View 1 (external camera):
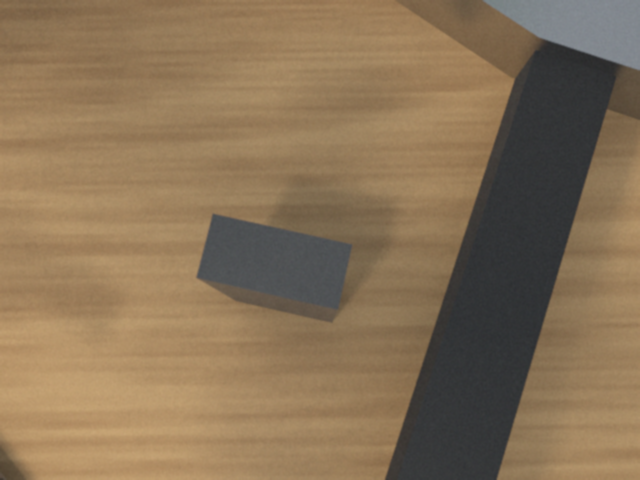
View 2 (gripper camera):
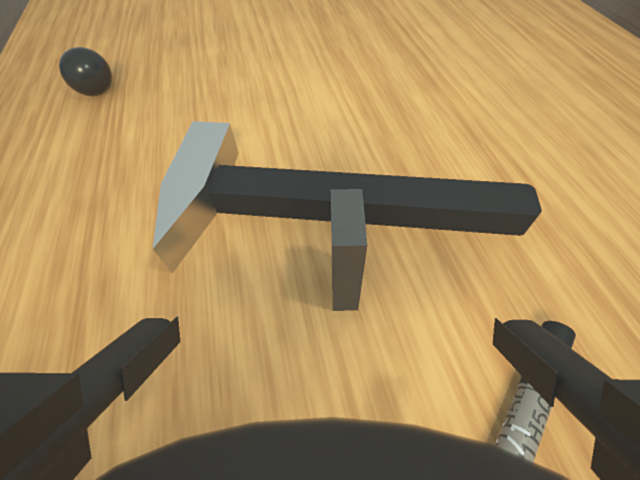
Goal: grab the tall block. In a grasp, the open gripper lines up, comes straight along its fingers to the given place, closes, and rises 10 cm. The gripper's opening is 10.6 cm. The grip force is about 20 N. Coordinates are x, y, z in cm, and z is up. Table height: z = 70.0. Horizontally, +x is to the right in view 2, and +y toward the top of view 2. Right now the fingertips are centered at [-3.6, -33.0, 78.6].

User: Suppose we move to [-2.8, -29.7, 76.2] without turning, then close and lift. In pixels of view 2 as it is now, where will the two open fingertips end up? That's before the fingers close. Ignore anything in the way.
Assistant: [231, 278] and [468, 278]

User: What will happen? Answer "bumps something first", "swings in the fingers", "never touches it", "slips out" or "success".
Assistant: never touches it
